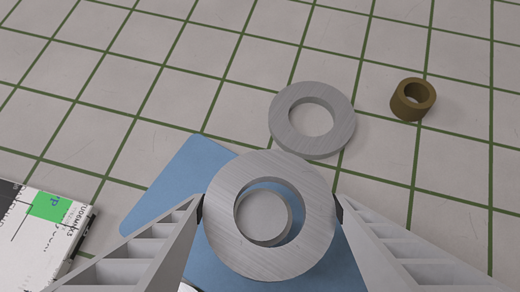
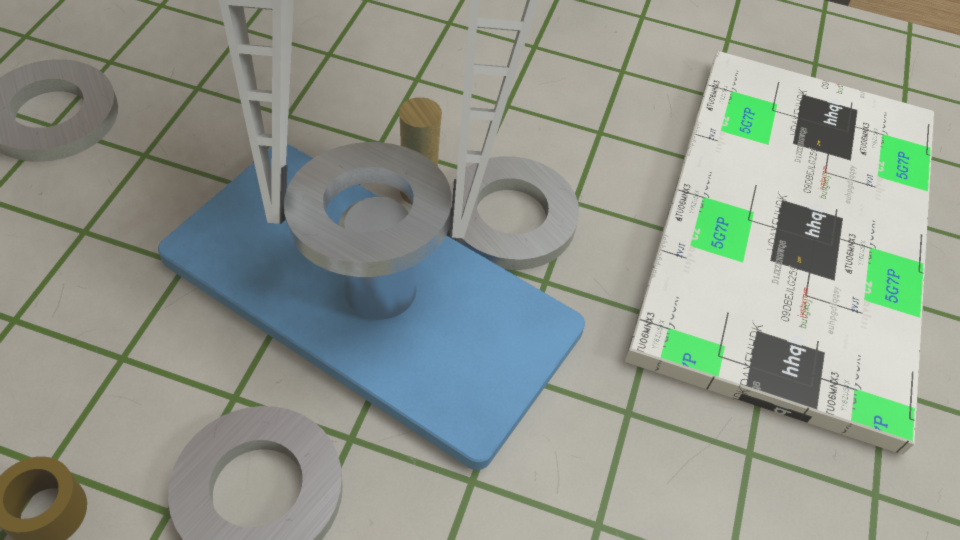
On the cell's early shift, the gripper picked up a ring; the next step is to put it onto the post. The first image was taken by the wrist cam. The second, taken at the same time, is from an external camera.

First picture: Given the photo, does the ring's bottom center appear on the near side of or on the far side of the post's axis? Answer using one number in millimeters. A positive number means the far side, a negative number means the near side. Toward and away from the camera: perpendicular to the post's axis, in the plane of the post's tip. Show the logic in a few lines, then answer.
The first picture: bottom at (268, 214), post at (262, 215)
The second picture: bottom at (369, 214), post at (378, 222)
Let g be the gap along the axis, d the offset away from the first picture's camera, and s the offset to the right in the first picture
s ≈ 2.6 mm
In the first picture it looks 0.1 mm out along the axis: 0.3 g + 0.95 d - 0.03 s = 0.1
In the second picture it looks 2.8 mm out along the axis: 0.63 g - 0.77 d + 0.14 s = 2.8
Solving: g = 3.0 mm, d = -0.7 mm
So: -0.7
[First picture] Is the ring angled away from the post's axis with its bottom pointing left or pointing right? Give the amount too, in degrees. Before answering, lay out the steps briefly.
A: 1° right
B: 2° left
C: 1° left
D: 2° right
Bottom at (268, 214)
10 mm back along its center line: (270, 208)
If it were straight, that would be at (269, 206)
The difference has a component of 1.2 px right
At about 2.68 px/mm, that's 1.2 / 2.68 = 0.4 mm
Its tail end leans asin(0.4 / 10) = 2° that way, so its bottom points left
So: B
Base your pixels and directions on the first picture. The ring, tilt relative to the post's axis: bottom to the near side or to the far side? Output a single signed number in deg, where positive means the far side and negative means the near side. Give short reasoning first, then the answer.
If it were straight, the ring would be seen about 17° from end-on
It's seen about 14° from end-on
Its tail end leans 17 - 14 = 3° to the near side, so its bottom points to the far side
So: 3
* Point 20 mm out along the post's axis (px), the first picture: (262, 198)
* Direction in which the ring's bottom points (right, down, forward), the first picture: [-0.04, 0.41, 0.91]
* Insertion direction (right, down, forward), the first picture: [0.00, 0.46, 0.89]
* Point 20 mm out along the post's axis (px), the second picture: (376, 180)
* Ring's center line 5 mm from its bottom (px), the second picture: (368, 202)
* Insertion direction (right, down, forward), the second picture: [-0.07, 0.58, 0.81]
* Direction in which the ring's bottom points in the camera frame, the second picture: [-0.03, 0.64, 0.77]
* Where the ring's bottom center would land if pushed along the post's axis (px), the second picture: (370, 220)
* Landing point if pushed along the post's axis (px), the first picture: (268, 217)
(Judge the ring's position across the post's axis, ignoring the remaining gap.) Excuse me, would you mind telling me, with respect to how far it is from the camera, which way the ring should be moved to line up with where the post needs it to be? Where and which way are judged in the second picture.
Nearer the camera
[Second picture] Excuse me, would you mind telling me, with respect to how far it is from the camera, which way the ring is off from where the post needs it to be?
Too far from the camera
